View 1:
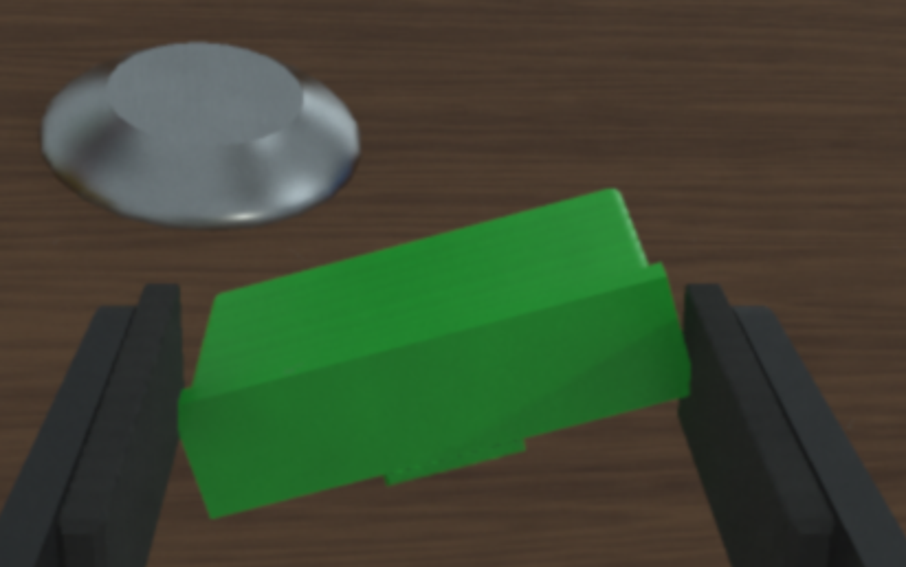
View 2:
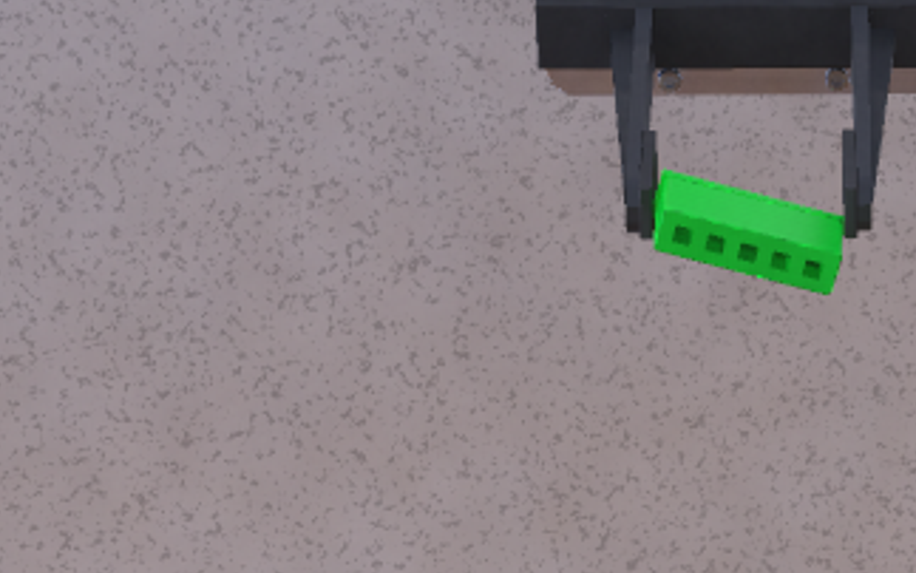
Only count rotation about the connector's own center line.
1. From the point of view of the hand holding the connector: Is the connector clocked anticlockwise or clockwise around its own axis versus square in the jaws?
anticlockwise

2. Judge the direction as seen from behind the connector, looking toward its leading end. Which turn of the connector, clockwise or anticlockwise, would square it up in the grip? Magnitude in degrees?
clockwise, 16.4 degrees

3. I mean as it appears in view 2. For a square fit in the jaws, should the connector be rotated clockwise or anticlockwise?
anticlockwise

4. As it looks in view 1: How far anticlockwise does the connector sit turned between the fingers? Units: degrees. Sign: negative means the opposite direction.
16.4
